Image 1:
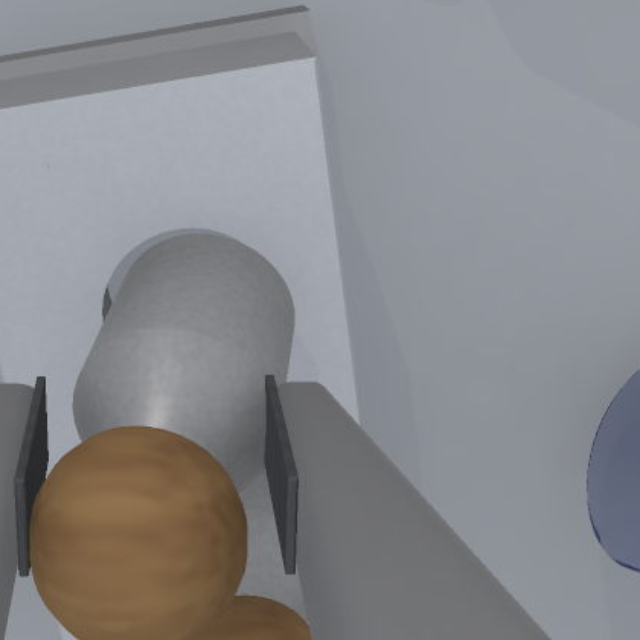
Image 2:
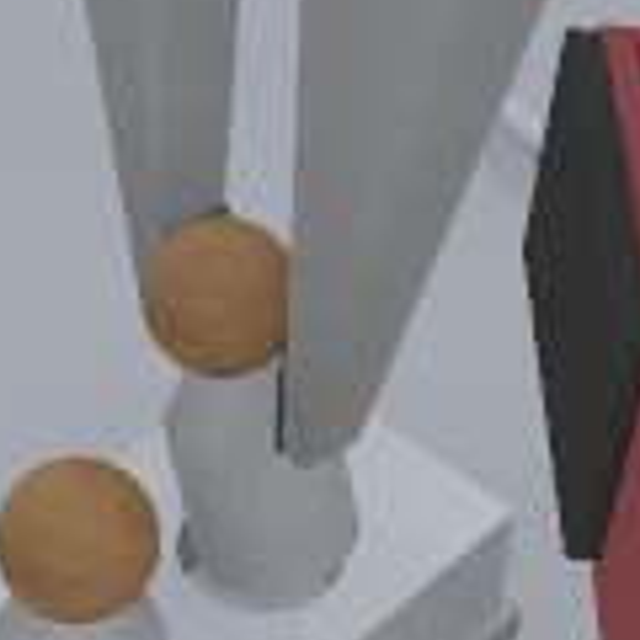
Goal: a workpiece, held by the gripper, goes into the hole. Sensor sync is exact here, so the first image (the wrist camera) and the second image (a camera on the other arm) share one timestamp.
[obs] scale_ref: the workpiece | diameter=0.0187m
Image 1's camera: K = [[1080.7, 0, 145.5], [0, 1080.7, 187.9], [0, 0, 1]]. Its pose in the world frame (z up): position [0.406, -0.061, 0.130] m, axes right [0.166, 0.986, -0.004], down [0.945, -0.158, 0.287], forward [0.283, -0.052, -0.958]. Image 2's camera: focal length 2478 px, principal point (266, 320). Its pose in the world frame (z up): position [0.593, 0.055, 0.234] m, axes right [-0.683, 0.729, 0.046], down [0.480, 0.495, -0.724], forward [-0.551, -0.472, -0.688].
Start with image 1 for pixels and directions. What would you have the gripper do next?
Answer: Tilt the workpiece's back end 12 deg right and 6 deg towards the camera, pivoting on its leading end. Shift the workpiece 2 mm left and 1 mm away from the camera. Then push it straight in.

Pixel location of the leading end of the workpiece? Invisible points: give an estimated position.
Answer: (206, 311)

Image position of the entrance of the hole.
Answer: (191, 312)

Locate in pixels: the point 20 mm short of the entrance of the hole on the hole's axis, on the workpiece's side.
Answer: (199, 401)

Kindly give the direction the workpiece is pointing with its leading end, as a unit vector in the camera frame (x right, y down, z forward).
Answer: [0.20, -0.39, 0.90]

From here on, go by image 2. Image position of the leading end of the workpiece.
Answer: (277, 538)

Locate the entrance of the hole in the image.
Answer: (261, 547)

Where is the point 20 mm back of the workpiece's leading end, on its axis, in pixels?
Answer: (246, 405)

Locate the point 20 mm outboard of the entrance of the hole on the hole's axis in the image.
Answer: (269, 423)

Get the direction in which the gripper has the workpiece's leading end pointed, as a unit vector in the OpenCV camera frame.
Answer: [0.17, 0.77, 0.62]

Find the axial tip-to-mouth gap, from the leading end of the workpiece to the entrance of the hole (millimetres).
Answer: 2

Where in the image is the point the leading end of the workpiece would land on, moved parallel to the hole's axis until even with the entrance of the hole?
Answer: (276, 551)

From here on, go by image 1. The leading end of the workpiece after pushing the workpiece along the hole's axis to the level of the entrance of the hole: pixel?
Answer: (205, 303)

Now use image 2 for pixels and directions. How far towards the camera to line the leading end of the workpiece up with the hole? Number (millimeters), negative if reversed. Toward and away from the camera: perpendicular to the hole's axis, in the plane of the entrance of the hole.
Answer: 0

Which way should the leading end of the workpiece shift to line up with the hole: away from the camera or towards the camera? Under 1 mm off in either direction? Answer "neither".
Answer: neither
